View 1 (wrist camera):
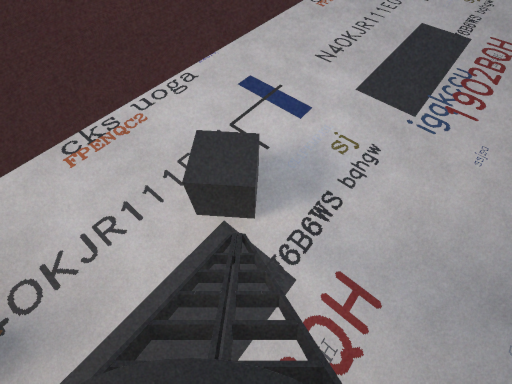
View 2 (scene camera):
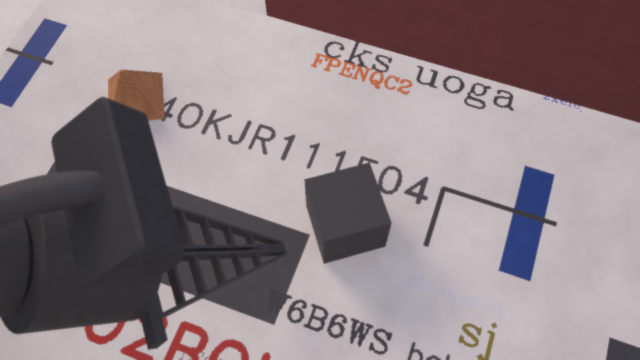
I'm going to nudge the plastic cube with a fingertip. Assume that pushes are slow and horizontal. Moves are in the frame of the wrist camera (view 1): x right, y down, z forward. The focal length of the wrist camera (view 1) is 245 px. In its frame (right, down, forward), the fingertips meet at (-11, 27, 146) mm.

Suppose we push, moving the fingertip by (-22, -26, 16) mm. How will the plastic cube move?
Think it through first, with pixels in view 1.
The push goes from (237, 236) to (206, 193).
In view 1, it goes mostly up.
The center of mass is at (226, 176).
The push's line passes left of the center of mass.
Pushing up, left of the center of mass, turns it clockwise.
Answer: It slides, and turns clockwise by about 10° (seen from above).

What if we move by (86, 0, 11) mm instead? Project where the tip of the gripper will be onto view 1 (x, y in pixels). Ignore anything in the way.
(372, 233)

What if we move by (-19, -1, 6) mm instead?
(207, 233)

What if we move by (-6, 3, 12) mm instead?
(229, 238)

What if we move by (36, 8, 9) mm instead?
(295, 247)

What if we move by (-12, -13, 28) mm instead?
(224, 212)
